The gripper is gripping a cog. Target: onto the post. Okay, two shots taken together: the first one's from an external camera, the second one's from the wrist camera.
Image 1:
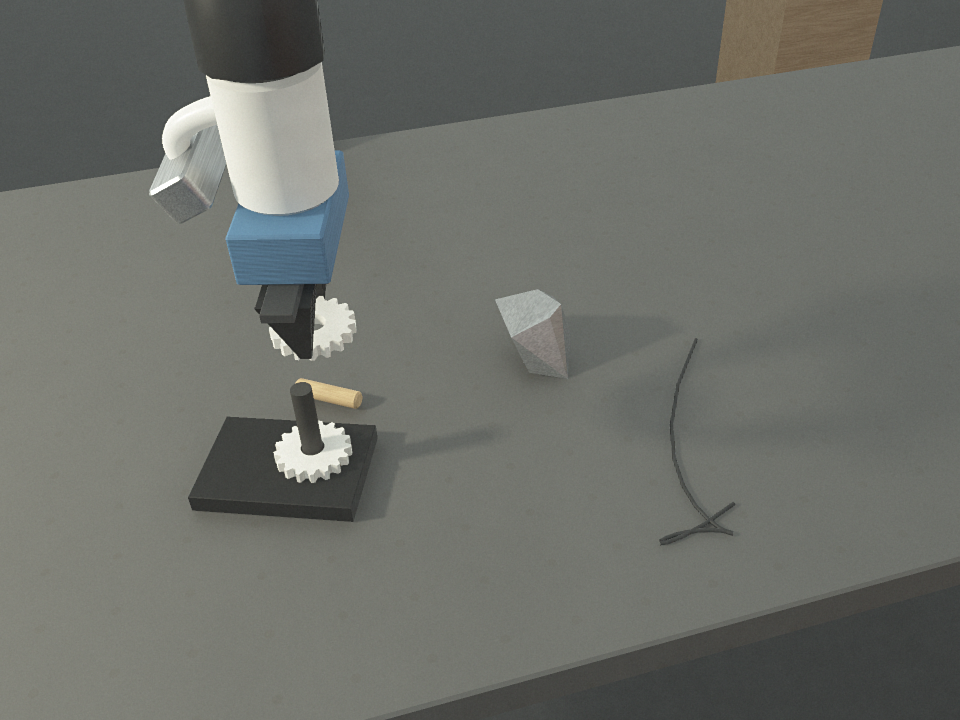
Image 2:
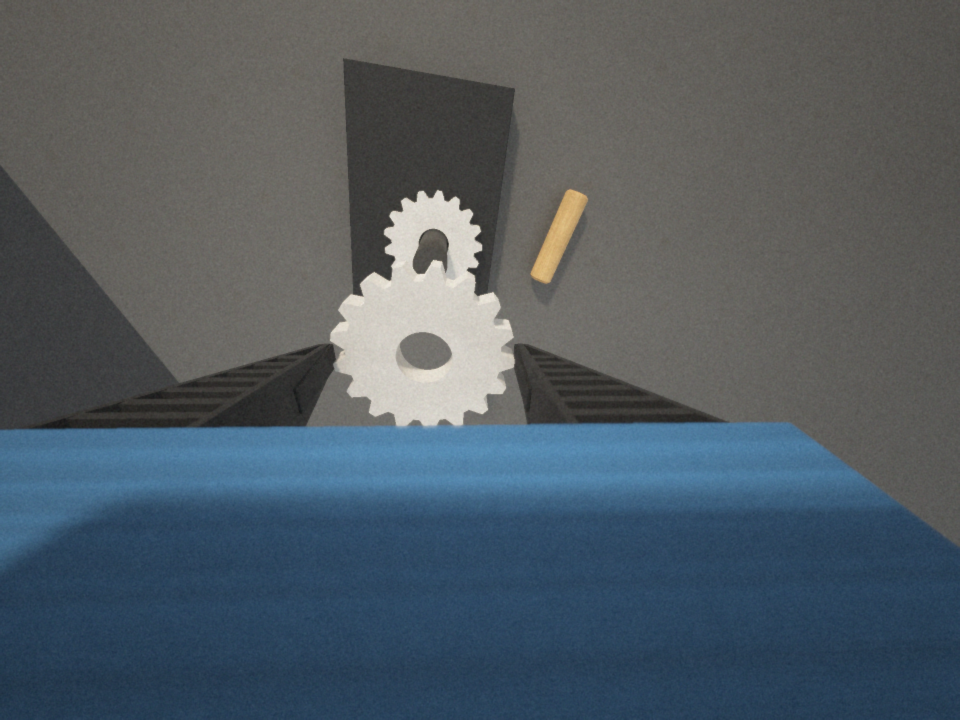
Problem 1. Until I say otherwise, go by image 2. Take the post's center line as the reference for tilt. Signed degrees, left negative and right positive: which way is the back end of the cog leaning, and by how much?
-2.7°
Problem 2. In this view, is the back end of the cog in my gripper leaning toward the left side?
Yes
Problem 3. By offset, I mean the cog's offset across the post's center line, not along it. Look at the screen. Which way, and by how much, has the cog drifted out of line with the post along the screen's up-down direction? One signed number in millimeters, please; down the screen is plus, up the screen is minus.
+15.0 mm
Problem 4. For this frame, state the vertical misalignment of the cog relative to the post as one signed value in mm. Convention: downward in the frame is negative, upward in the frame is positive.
-15.0 mm
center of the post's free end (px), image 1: (300, 389)
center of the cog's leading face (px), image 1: (314, 332)
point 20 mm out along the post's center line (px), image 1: (295, 364)
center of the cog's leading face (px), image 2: (426, 346)
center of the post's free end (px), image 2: (430, 264)
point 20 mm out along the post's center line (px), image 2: (427, 277)
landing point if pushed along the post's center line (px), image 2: (431, 301)
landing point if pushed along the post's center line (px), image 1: (324, 388)
